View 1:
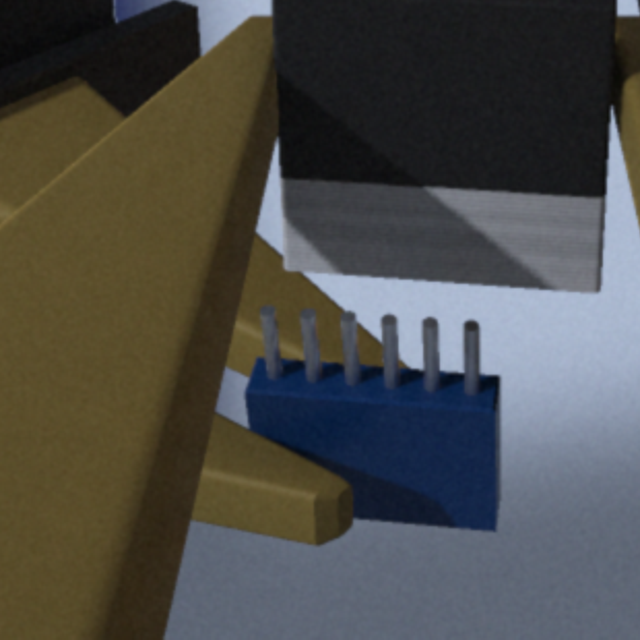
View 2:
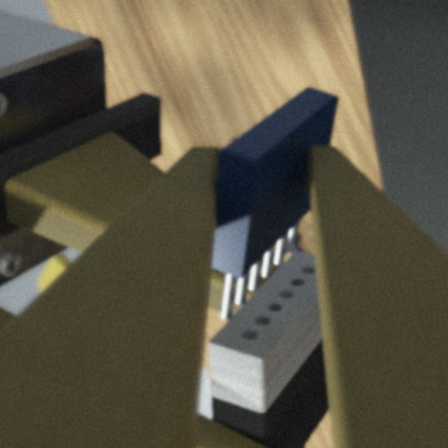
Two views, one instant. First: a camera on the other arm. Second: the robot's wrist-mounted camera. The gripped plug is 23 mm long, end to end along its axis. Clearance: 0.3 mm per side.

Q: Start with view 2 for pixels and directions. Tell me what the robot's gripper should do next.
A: Tilt the gripped plug's back end 7° left and 3° farther from the camera, pivoting on its leading end. Move the gripped plug 2.7 mm right and 6.0 mm farther from the camera. Then slide it straight in.
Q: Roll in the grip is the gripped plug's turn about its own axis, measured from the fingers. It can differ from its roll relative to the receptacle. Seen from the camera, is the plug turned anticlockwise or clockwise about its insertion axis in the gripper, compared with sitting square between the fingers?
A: Clockwise
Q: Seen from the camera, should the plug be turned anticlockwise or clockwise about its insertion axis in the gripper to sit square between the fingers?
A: Anticlockwise
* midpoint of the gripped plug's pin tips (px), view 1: [368, 318]
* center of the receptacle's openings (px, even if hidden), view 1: [445, 255]
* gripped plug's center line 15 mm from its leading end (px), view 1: [377, 444]
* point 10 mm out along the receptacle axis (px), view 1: [445, 357]
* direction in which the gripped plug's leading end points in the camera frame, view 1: [-0.02, -0.86, -0.51]
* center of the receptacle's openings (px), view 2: [280, 300]
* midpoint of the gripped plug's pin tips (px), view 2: [260, 280]
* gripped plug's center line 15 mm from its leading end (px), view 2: [275, 177]
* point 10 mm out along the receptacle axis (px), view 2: [281, 235]
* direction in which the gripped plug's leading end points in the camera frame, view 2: [-0.13, 0.87, 0.47]
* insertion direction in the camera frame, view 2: [0.00, 0.91, 0.42]
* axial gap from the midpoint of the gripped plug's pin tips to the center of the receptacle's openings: 6.9 mm
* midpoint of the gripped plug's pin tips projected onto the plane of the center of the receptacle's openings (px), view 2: [260, 326]
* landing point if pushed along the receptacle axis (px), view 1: [367, 247]
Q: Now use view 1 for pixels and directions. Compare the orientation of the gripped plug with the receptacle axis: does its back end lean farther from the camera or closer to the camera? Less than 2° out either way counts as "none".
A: farther
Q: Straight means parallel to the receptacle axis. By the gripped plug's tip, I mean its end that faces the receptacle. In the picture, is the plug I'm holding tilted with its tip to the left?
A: Yes
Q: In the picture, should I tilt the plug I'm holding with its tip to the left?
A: No
